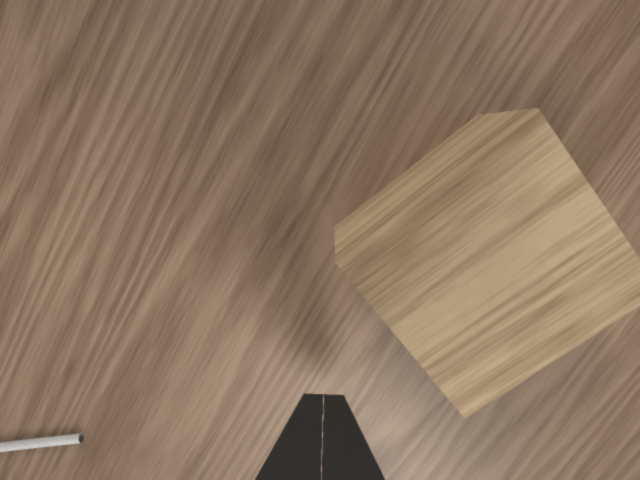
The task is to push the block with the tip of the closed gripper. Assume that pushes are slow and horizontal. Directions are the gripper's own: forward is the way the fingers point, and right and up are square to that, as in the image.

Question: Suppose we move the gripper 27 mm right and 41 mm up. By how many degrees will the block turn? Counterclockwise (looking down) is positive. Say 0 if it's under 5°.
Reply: 0

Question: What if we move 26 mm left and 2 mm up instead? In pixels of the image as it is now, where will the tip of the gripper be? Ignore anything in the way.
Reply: [236, 404]

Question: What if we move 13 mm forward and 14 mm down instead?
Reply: [321, 426]

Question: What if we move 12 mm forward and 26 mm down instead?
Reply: [321, 459]
